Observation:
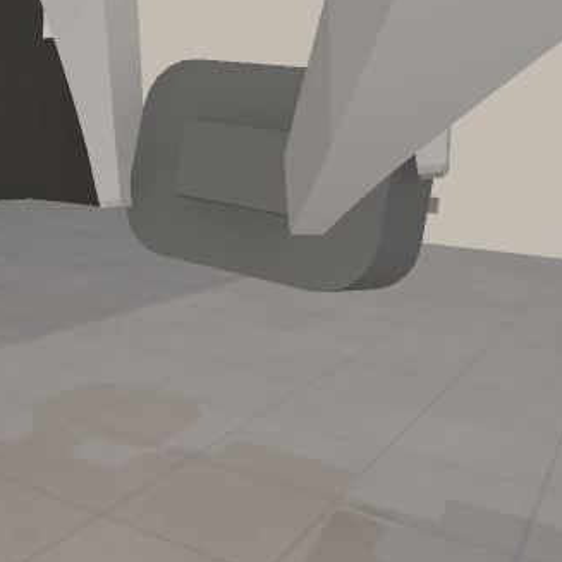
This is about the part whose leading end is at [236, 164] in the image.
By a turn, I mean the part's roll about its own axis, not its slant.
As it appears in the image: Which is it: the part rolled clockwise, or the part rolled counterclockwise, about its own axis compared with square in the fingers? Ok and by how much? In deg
Clockwise, 16.0°
